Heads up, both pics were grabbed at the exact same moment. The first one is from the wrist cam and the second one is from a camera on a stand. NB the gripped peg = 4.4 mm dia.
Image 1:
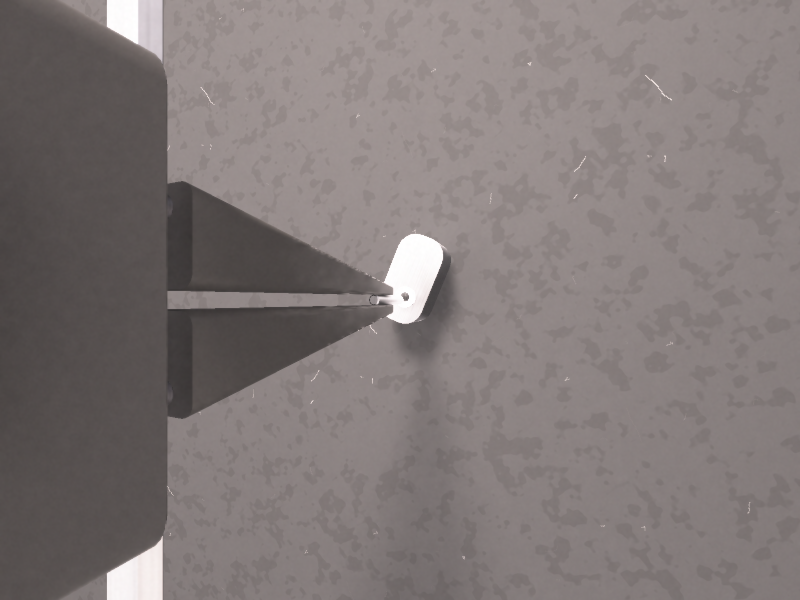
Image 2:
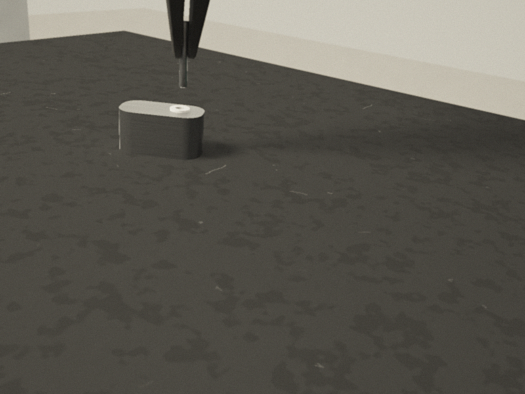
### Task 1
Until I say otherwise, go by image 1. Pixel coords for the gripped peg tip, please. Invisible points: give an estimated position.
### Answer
x=399, y=299
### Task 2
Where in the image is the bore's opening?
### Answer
x=404, y=297
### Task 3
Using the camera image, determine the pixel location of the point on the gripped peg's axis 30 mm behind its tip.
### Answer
x=378, y=299
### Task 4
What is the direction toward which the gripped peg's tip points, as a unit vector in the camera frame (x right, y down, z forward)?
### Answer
[0.29, 0.00, 0.96]
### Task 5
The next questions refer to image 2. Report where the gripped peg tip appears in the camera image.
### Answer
x=182, y=87
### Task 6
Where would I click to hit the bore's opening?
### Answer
x=179, y=107
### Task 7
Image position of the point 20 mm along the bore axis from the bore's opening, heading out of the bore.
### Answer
x=180, y=72
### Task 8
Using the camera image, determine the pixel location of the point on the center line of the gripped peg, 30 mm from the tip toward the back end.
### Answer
x=184, y=31
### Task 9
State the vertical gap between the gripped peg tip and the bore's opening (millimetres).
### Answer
11.6 mm
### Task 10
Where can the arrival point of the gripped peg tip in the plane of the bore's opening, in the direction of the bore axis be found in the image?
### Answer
x=182, y=107
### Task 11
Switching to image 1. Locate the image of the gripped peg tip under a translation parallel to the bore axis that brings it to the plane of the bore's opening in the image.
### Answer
x=405, y=299
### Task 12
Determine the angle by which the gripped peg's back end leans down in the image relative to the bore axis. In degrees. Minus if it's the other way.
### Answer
0.0
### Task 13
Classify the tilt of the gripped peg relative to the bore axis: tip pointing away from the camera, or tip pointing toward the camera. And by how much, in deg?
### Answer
0.0°
